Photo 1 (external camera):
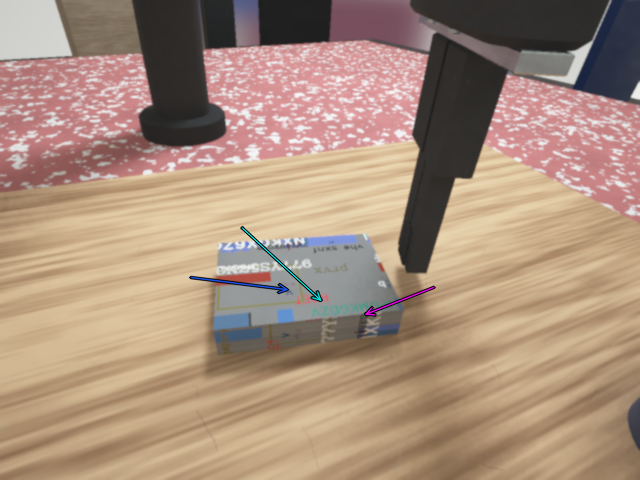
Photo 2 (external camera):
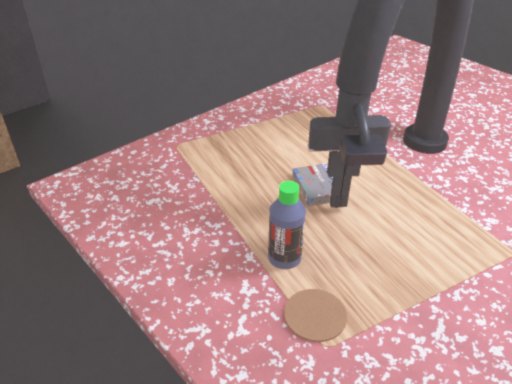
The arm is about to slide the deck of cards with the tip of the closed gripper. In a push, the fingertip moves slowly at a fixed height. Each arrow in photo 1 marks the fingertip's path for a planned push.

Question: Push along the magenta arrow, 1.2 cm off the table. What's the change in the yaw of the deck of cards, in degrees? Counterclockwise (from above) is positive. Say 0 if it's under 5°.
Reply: -18
